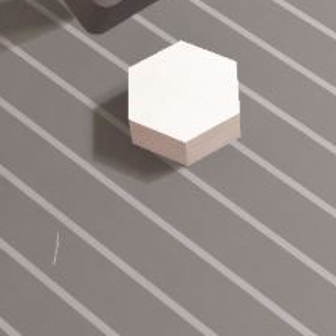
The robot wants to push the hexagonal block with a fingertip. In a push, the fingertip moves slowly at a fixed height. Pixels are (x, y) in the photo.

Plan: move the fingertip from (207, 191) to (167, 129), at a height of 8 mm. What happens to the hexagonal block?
It slides, and turns clockwise by about 25° (seen from above).
